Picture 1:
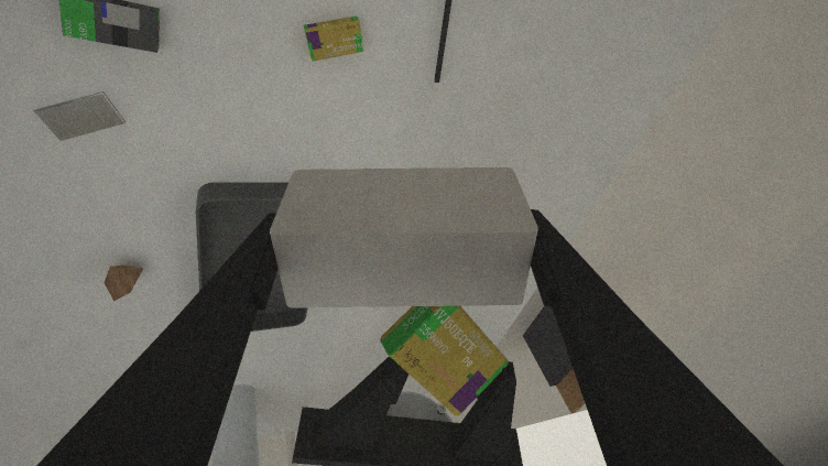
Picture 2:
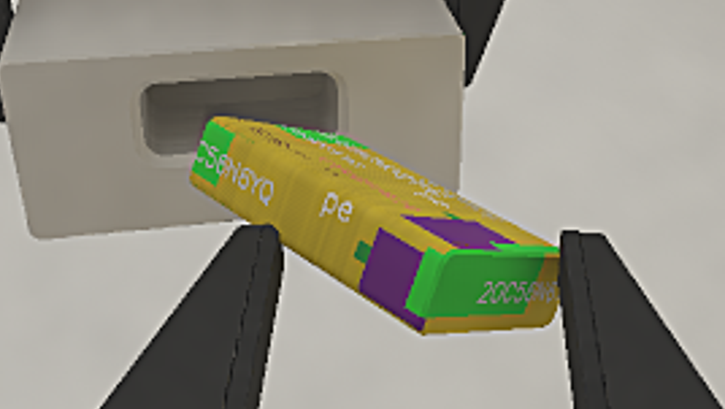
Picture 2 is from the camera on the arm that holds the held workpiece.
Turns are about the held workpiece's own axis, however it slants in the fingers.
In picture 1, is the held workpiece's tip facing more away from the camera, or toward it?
Toward

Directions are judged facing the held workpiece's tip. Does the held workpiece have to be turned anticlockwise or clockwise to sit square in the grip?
Clockwise

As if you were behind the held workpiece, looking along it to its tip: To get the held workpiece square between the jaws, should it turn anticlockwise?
Yes
